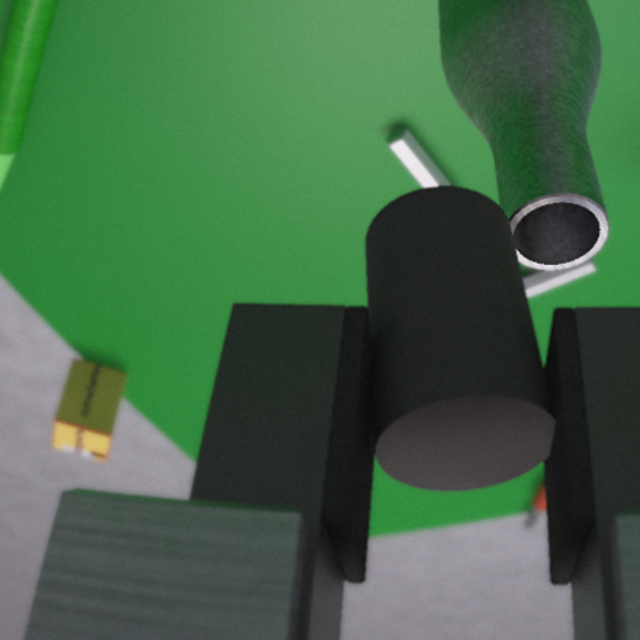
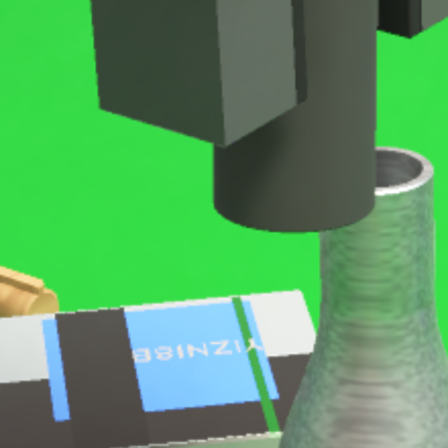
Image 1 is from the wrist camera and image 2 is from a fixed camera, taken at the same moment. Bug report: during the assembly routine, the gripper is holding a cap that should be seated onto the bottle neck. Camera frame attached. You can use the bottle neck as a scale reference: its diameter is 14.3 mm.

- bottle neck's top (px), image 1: (557, 234)
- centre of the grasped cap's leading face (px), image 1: (438, 240)
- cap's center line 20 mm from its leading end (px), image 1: (455, 363)
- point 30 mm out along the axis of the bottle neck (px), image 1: (591, 430)
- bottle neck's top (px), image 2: (375, 168)
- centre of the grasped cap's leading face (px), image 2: (294, 205)
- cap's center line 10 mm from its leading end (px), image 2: (294, 124)
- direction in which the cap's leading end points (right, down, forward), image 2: [-0.02, 0.95, 0.32]
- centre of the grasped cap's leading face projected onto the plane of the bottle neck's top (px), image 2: (294, 211)
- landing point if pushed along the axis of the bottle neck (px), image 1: (438, 236)
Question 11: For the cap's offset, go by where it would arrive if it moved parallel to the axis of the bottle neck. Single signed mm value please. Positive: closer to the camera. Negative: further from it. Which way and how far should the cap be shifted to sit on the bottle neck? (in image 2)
-12.2
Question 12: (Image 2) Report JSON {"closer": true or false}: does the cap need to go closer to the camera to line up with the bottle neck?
{"closer": false}
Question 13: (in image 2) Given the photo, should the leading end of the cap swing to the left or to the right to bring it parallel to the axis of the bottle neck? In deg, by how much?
1.5° right
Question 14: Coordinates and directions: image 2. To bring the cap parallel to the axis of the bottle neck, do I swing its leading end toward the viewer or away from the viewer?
away
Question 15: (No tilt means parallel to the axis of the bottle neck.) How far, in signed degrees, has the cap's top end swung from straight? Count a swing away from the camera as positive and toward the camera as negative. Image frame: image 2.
+4.1°
